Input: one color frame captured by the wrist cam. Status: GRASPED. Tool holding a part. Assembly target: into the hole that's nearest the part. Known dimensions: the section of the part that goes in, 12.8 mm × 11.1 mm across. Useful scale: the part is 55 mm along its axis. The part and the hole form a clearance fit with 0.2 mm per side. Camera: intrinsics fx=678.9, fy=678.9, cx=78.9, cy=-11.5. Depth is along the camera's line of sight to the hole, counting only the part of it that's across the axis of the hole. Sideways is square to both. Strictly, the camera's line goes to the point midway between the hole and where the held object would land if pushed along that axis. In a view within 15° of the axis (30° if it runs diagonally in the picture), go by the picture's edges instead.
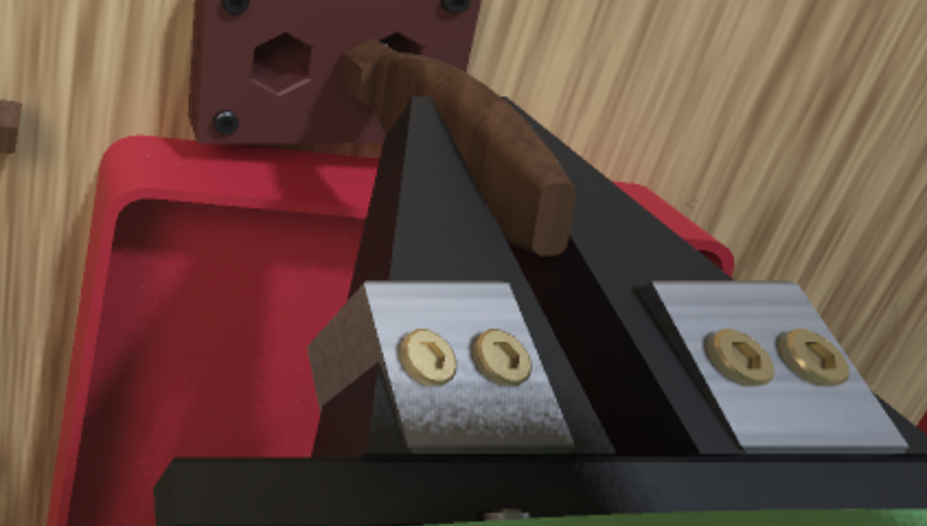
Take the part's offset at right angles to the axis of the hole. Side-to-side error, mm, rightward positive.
-3.7 mm
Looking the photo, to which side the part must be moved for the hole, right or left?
Right
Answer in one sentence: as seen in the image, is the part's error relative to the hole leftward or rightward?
Its error is leftward.
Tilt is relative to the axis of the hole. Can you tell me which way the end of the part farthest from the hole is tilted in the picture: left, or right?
Right
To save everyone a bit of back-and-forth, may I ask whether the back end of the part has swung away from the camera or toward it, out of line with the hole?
Toward
